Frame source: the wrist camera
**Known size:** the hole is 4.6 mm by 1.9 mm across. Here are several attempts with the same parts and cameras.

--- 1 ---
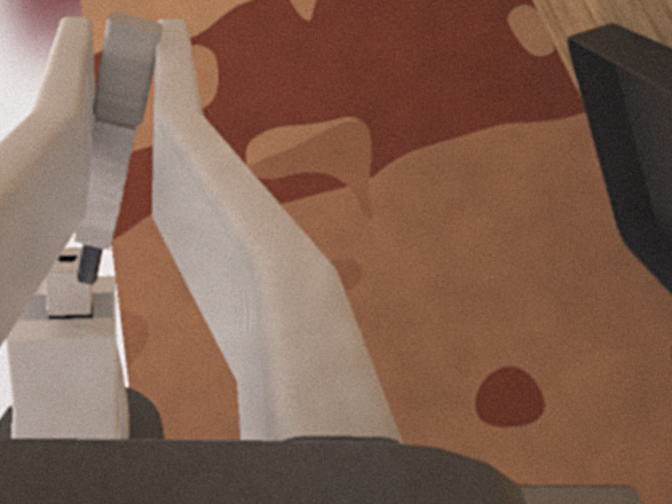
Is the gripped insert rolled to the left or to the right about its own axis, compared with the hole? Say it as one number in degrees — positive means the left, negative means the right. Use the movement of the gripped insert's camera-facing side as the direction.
12
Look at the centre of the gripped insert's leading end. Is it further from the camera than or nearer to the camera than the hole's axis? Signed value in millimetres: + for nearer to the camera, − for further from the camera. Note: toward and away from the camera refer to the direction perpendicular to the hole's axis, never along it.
7.7
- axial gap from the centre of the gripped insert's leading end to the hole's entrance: 1.8 mm

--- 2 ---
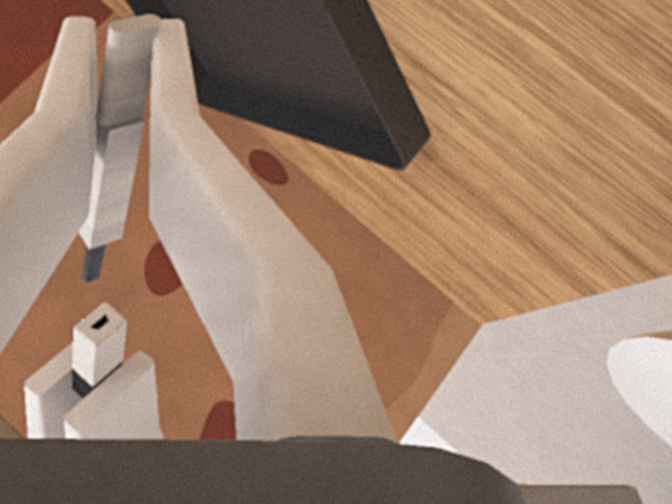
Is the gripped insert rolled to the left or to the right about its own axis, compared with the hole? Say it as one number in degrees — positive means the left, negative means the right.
17
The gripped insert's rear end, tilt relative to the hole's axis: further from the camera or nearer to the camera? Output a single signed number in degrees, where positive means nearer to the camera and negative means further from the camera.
0
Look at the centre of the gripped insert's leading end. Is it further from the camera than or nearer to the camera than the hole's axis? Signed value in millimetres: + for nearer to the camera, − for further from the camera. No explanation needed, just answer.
-2.7
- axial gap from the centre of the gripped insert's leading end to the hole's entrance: 11.5 mm

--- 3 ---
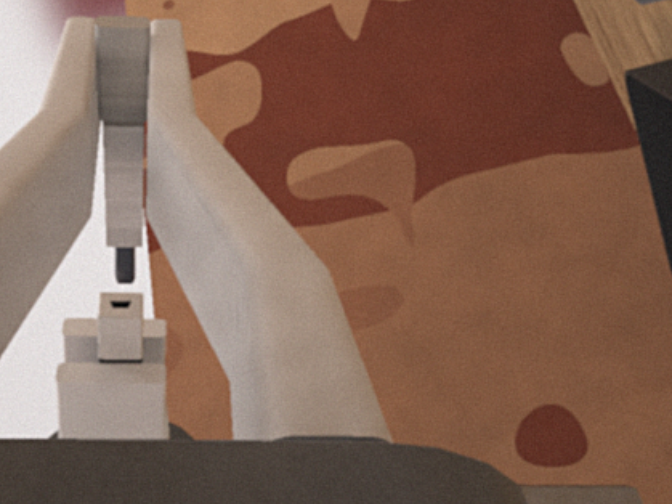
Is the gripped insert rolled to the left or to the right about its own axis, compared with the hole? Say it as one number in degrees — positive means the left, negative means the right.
0
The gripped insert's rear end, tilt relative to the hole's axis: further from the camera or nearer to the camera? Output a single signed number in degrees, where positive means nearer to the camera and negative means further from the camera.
0
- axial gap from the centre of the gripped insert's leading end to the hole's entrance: 7.7 mm

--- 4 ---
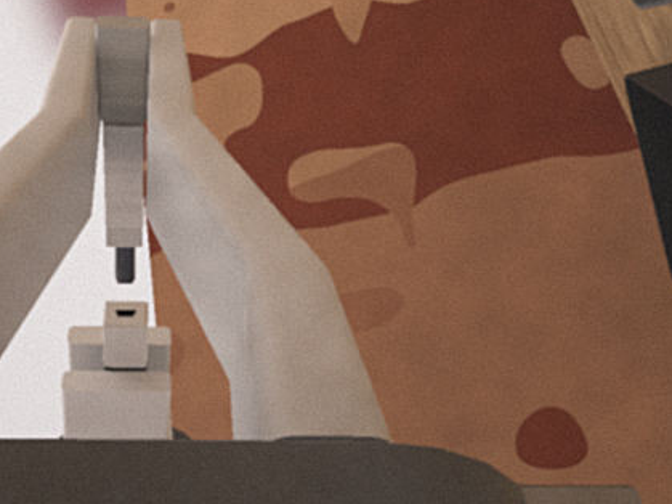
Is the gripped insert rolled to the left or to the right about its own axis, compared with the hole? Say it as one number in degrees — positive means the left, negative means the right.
0
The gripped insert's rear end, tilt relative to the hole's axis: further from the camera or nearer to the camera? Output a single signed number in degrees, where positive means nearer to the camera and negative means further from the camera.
0
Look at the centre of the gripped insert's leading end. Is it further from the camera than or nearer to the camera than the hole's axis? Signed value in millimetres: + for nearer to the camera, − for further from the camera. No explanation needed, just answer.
0.0
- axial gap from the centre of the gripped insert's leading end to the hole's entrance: 10.8 mm

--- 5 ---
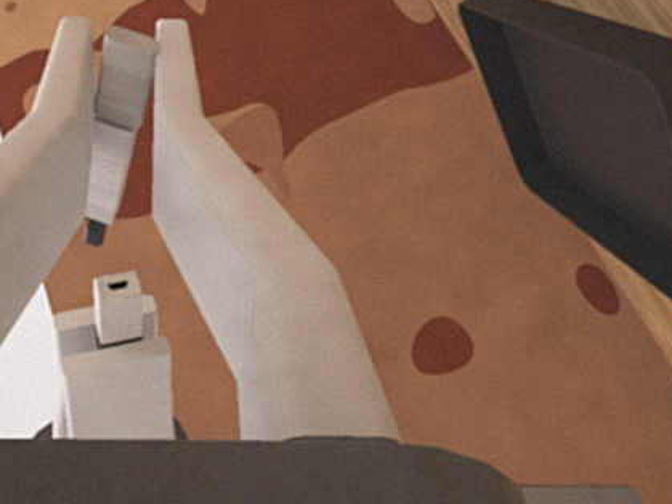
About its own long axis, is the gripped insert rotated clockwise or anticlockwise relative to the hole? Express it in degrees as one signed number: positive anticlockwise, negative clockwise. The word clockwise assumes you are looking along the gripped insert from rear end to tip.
-31
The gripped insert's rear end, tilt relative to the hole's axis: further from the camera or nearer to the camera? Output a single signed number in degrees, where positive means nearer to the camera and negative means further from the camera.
12
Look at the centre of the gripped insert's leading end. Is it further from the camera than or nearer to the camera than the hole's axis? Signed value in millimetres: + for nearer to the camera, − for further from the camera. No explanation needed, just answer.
-7.0
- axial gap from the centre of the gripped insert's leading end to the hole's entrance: 6.1 mm

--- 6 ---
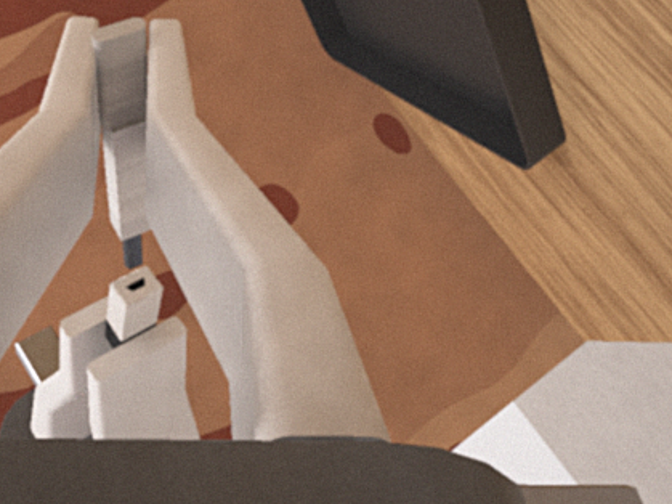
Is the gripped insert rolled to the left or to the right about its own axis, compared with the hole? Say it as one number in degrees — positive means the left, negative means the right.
8
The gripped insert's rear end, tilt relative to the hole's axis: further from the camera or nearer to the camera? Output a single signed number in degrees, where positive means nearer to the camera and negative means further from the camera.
-1
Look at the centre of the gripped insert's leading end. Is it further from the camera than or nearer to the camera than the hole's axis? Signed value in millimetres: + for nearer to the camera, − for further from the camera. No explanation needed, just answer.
-1.1
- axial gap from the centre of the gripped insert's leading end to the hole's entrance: 6.2 mm

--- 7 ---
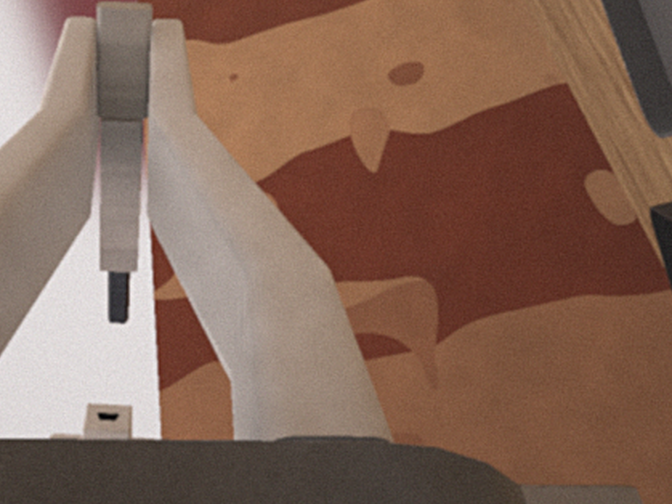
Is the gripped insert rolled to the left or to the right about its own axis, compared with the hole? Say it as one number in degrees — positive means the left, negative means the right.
-2
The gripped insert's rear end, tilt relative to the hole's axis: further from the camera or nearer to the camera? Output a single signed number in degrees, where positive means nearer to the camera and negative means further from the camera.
-4
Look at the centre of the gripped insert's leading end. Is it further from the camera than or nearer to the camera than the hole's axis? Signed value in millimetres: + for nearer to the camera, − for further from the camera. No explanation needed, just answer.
-3.6
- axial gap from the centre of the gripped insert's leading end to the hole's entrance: 22.7 mm

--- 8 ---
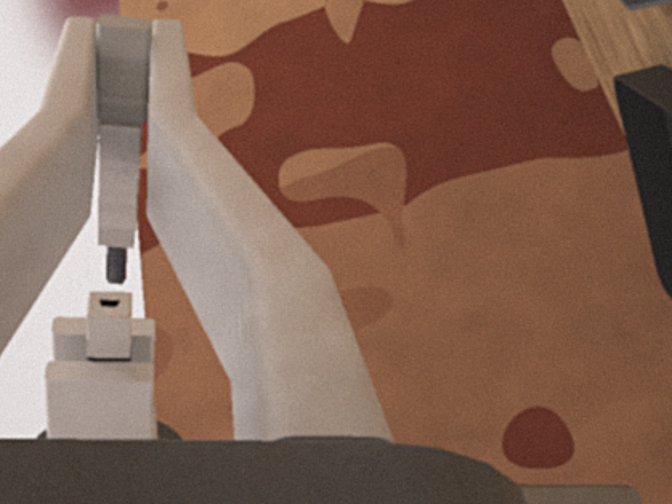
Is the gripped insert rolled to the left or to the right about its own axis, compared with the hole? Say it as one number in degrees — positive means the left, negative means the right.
4
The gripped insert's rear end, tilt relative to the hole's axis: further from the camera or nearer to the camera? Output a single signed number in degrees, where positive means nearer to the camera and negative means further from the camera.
0
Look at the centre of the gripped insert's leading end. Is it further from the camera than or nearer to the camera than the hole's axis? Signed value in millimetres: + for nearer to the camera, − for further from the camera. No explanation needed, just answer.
1.6
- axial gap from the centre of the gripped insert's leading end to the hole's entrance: 9.4 mm
